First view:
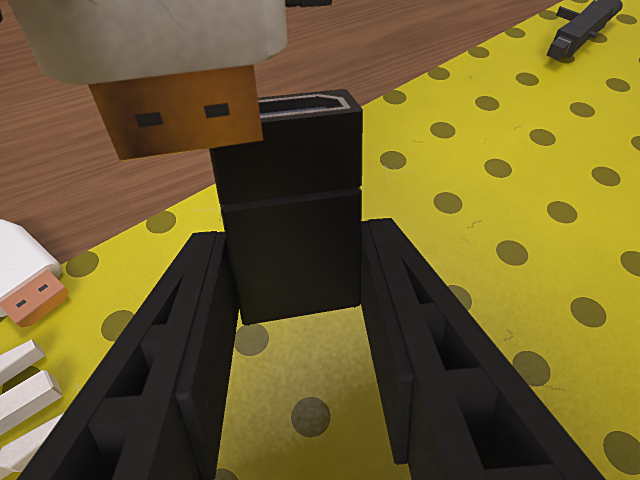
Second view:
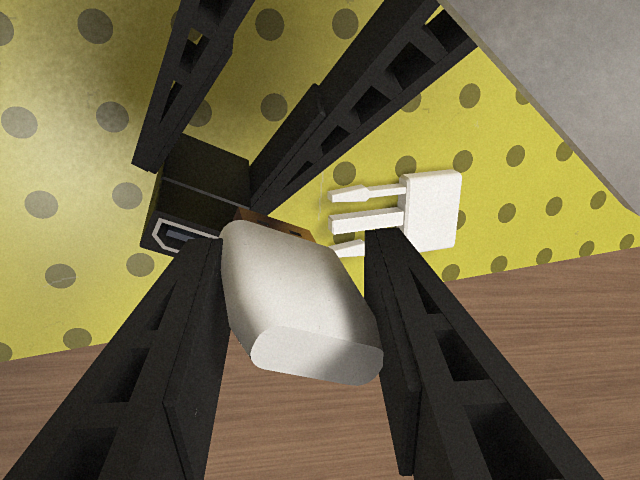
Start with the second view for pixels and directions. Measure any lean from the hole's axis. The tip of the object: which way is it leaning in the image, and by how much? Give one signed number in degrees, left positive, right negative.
6°
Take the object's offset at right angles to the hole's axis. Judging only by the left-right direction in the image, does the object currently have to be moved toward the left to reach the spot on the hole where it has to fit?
Yes
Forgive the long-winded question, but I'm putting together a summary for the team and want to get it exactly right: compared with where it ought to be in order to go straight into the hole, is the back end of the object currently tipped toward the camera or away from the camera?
Toward
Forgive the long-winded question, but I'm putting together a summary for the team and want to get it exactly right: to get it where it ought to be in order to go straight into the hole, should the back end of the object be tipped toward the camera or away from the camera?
Away
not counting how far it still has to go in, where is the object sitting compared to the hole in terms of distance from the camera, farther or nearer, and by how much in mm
nearer, 4.5 mm
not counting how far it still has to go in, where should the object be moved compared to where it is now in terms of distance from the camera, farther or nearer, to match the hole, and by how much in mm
farther, 4.5 mm
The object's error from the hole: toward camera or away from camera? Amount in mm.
Toward camera, 4.5 mm.
